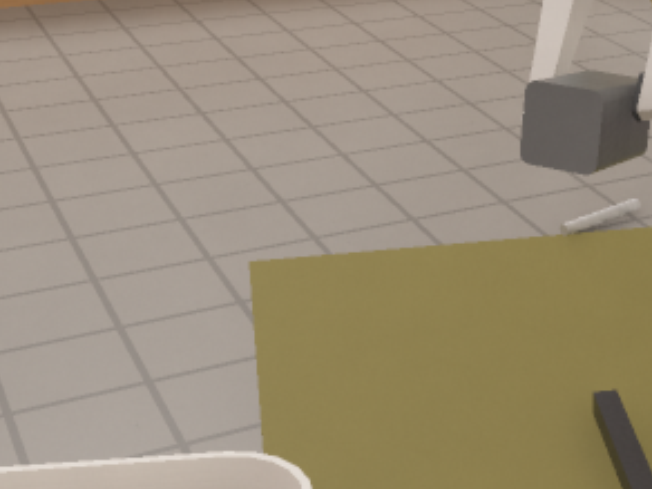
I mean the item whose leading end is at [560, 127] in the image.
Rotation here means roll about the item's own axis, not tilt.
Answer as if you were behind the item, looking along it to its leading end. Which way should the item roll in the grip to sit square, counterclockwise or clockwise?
clockwise
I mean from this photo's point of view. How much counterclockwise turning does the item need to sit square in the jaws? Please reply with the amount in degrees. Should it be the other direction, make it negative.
+15
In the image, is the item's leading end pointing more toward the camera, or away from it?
toward
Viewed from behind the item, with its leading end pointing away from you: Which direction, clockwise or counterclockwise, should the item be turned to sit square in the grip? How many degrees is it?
clockwise, 15 degrees
